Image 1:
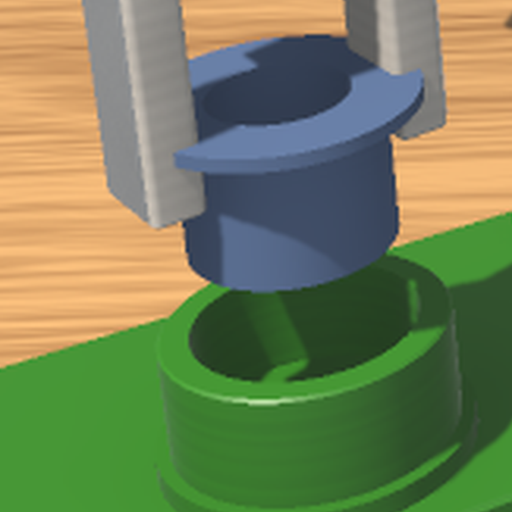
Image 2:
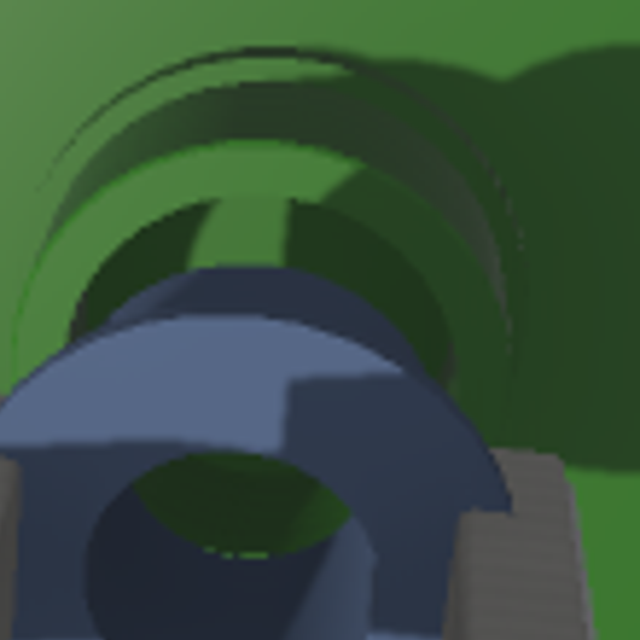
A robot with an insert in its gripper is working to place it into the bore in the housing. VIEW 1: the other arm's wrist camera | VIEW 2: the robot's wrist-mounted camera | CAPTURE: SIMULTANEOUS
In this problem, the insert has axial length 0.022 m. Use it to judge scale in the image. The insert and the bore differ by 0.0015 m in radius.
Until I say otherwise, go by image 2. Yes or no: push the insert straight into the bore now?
Yes. It's lined up and straight, so guide it straight in.
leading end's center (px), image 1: (294, 237)
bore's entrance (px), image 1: (305, 320)
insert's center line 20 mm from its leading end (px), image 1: (279, 103)
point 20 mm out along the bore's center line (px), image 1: (290, 189)
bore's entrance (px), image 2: (258, 381)
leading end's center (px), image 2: (250, 441)
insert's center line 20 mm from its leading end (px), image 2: (231, 573)
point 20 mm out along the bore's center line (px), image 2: (242, 494)
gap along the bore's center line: 12 mm
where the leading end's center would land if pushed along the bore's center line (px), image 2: (259, 374)
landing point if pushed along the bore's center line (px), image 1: (303, 318)
